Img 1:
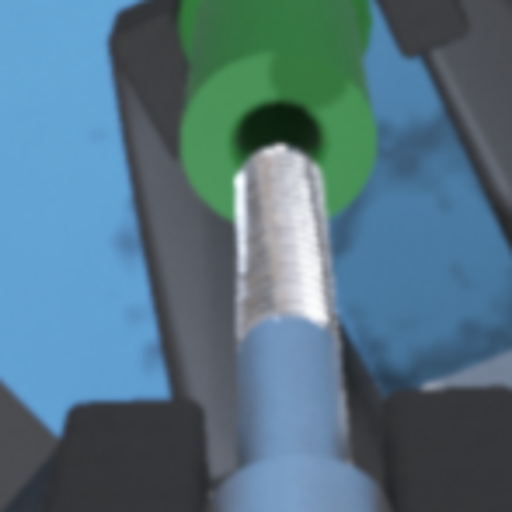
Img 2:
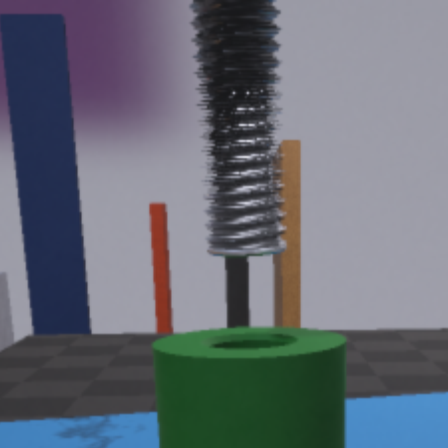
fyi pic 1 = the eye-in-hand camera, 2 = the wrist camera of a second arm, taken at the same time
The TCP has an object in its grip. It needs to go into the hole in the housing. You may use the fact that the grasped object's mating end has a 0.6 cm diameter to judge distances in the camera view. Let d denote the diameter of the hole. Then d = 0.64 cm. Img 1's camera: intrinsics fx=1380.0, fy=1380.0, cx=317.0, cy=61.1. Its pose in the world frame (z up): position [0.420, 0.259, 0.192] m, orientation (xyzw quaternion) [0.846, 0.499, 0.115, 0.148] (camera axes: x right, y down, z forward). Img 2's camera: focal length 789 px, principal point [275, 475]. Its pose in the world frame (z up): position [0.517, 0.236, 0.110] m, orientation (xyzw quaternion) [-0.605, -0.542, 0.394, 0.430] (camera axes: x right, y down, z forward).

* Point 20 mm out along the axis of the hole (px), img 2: [239, 38]
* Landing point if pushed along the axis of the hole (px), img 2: [249, 340]
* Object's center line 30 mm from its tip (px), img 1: [295, 492]
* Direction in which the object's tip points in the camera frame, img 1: [-0.05, -0.43, 0.90]
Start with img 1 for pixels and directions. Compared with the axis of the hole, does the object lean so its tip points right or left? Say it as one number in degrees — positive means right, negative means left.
-1
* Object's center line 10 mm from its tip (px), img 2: [239, 97]
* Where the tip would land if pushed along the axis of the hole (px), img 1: [278, 143]
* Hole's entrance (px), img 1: [278, 144]
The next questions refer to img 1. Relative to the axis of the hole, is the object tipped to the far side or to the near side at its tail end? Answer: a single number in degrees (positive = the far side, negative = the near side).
4
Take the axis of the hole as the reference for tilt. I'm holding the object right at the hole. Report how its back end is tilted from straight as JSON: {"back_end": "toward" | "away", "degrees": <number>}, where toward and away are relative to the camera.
{"back_end": "away", "degrees": 4}
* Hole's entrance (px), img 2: [249, 340]
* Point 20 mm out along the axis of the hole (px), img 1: [282, 285]
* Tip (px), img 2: [246, 251]
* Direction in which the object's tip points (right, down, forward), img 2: [0.04, 0.92, 0.38]
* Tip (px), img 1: [279, 182]
